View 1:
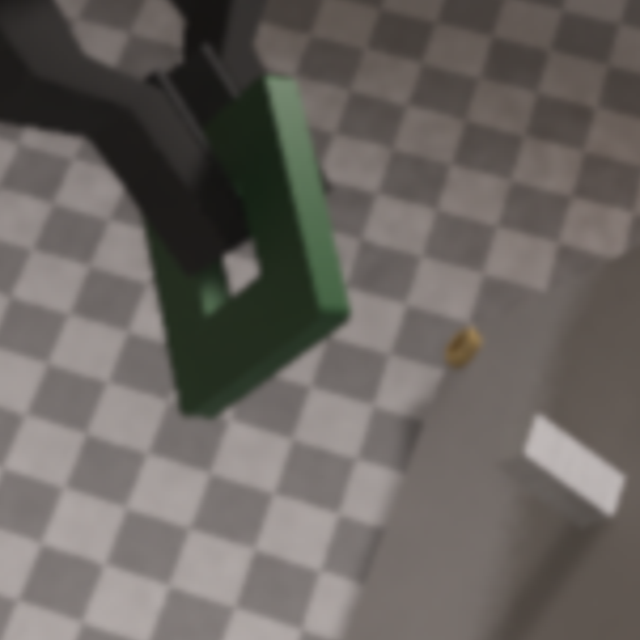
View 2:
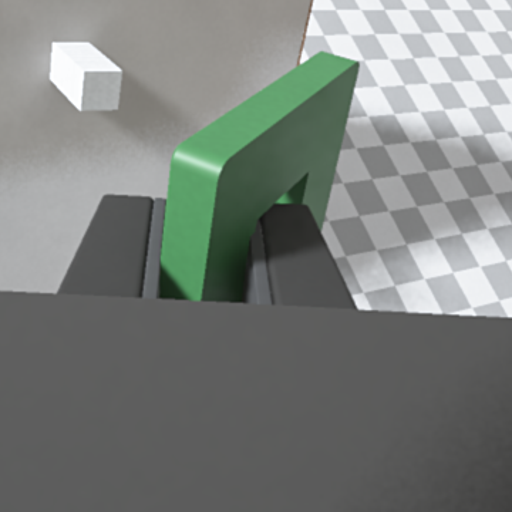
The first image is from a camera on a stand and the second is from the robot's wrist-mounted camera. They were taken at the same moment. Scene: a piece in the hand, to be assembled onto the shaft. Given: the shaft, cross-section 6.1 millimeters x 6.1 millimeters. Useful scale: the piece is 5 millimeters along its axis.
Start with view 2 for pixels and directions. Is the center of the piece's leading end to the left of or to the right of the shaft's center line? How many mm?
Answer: Left, 1 mm
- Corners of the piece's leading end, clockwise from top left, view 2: (170, 146), (323, 46), (276, 279), (142, 427)
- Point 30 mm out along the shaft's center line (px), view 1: (330, 306)
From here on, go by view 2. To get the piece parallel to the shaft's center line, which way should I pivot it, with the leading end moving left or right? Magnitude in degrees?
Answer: Right, 33 degrees
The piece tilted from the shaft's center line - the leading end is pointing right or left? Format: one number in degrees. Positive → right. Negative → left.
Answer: -33
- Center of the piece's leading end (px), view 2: (236, 229)
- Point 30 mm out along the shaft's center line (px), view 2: (191, 176)
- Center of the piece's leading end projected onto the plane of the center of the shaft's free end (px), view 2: (98, 95)
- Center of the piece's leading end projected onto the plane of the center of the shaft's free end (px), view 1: (512, 438)
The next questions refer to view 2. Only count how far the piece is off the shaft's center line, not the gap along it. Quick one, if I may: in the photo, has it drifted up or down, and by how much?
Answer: Down, 1 mm
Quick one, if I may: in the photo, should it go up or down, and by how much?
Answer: Up, 1 mm
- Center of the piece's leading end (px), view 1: (253, 251)
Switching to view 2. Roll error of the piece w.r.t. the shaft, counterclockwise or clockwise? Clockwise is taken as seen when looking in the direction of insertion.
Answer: Counterclockwise
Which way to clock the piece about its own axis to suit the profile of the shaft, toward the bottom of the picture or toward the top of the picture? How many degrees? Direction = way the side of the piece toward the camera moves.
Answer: Up, 6 degrees
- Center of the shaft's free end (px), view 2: (101, 90)
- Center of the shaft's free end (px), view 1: (515, 439)
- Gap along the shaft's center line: 42 mm
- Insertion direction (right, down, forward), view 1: [0.81, 0.58, 0.13]
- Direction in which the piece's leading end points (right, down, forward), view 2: [-0.85, -0.35, 0.40]
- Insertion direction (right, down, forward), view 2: [-0.43, -0.47, 0.77]
